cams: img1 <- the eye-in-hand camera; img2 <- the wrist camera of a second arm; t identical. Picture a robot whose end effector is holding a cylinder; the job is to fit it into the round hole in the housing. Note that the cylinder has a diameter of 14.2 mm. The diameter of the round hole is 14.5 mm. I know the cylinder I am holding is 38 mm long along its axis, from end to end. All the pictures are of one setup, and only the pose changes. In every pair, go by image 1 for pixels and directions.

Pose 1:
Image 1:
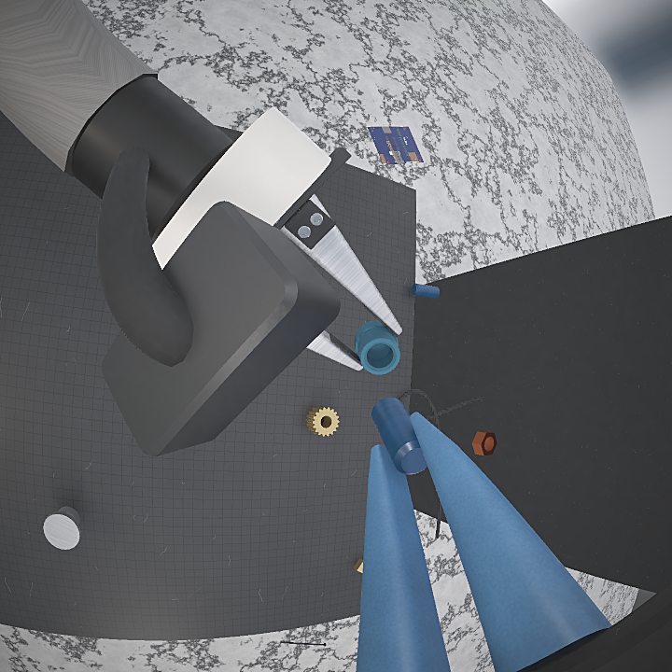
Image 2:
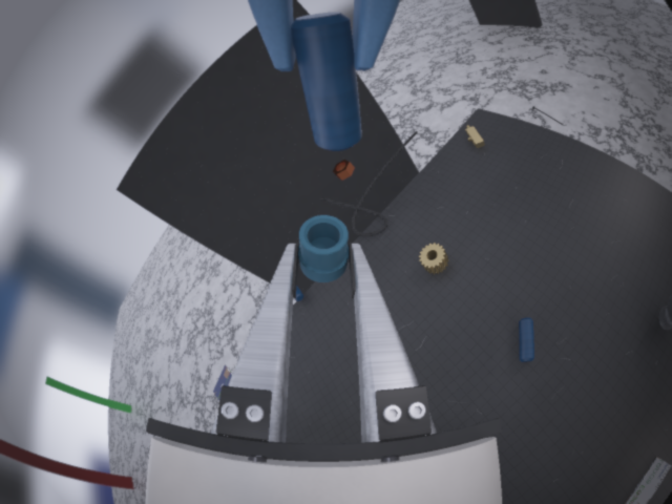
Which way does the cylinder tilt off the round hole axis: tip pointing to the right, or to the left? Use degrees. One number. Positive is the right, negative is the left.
-8
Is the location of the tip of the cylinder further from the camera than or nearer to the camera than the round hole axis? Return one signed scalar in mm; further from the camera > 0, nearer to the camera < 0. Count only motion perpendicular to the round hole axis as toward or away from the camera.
1.7
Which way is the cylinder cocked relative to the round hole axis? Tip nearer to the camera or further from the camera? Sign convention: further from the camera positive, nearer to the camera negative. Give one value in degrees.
4
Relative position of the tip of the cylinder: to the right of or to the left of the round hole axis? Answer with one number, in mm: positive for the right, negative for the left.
-4.2
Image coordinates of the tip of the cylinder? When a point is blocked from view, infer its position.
(386, 410)
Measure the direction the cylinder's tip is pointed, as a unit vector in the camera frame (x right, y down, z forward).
[-0.14, -0.27, 0.95]

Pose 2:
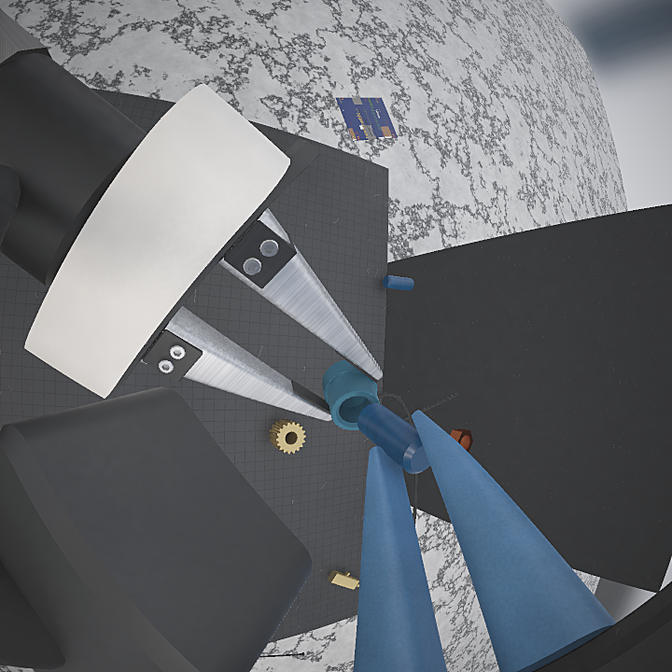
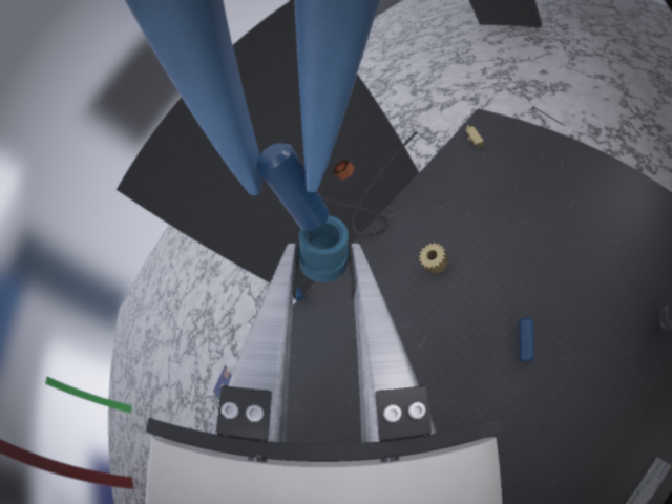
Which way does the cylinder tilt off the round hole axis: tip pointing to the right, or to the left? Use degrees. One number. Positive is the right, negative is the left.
-19
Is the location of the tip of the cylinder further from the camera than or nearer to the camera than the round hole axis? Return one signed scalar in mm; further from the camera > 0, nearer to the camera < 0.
1.7
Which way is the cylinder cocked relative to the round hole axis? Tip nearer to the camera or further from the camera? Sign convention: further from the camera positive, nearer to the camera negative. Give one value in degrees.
10
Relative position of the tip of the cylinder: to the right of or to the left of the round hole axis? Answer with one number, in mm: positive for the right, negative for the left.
5.1
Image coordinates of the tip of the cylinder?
(370, 417)
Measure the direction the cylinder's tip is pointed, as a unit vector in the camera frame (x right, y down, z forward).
[-0.39, -0.19, 0.90]

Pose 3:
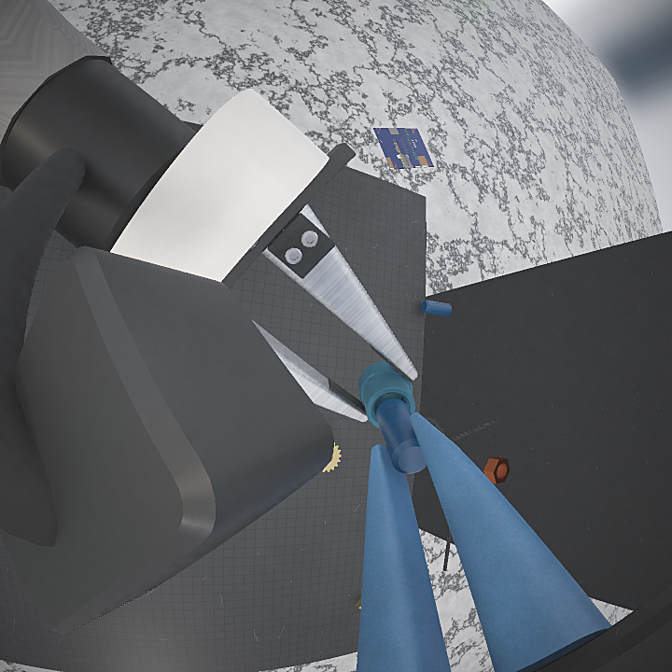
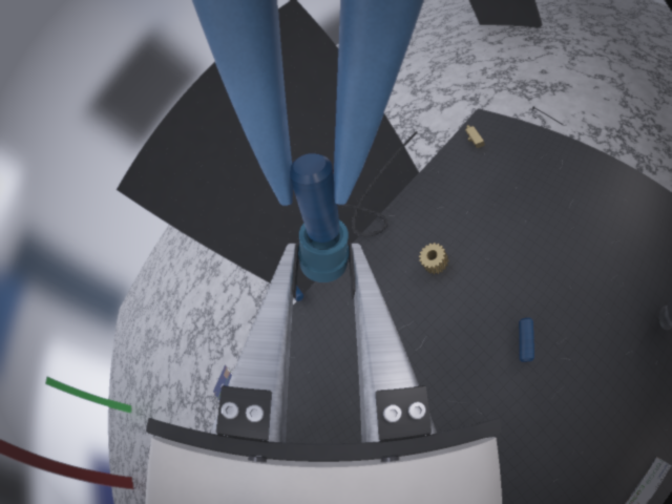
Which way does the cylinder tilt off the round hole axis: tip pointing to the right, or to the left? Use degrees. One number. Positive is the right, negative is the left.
-4
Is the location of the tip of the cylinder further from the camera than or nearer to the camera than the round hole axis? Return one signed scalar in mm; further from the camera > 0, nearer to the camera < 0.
0.0
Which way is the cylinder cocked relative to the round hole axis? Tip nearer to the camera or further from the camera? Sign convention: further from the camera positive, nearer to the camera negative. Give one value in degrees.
6
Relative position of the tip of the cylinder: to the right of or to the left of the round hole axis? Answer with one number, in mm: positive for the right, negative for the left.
0.0
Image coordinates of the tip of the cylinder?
(391, 412)
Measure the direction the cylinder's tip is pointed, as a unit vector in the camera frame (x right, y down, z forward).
[-0.06, -0.23, 0.97]

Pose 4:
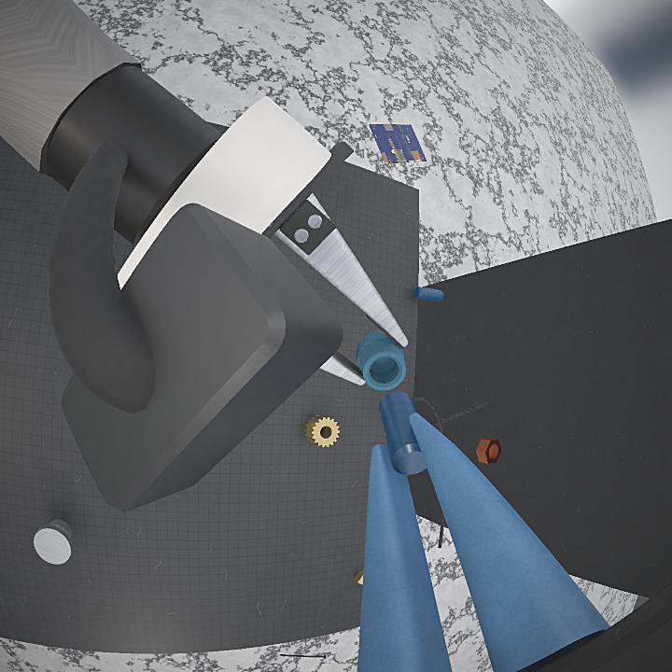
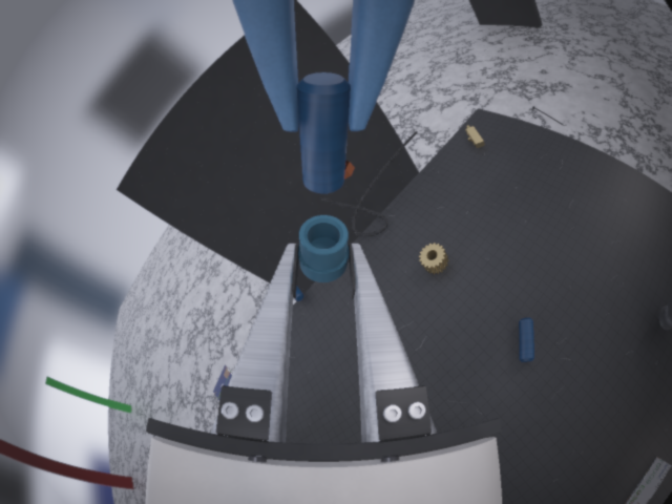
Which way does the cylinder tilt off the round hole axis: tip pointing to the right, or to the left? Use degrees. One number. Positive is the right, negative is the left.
0
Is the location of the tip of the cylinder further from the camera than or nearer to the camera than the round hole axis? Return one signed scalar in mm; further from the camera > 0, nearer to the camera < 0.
0.0
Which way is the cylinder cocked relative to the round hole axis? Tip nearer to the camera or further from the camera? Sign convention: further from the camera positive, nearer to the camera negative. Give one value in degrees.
0
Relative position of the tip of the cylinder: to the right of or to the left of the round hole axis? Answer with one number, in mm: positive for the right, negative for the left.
0.0
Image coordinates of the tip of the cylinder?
(394, 403)
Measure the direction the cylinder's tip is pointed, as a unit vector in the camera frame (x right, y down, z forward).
[-0.03, -0.37, 0.93]

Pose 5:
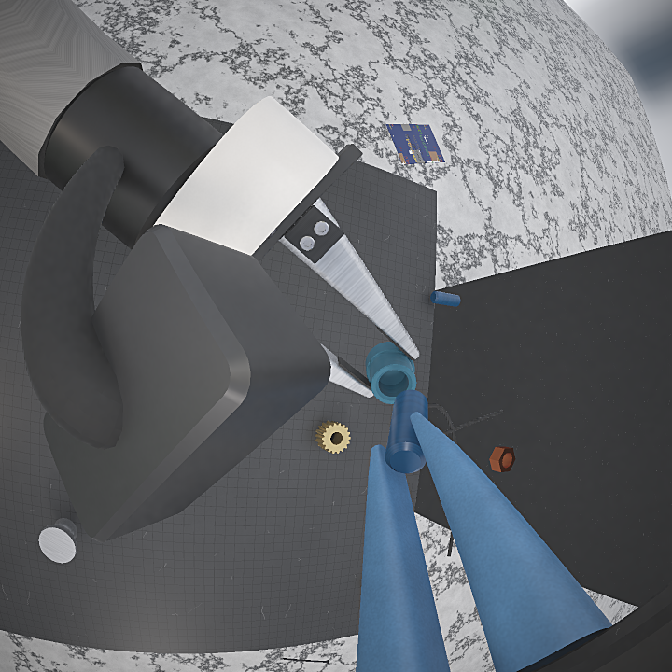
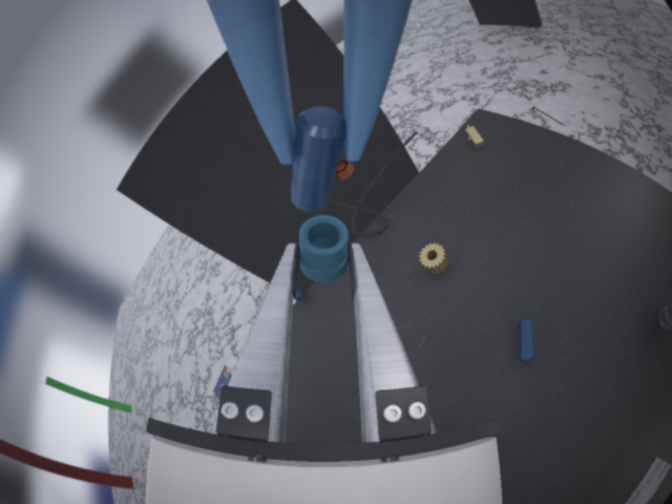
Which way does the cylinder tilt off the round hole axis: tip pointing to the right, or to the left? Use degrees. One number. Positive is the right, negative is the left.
11
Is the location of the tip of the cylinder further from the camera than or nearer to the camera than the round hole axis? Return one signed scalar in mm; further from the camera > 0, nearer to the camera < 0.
-1.6
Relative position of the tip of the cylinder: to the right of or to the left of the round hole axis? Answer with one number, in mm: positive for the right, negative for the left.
5.5
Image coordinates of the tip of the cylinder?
(411, 402)
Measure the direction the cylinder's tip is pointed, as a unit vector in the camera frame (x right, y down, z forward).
[0.22, -0.38, 0.90]
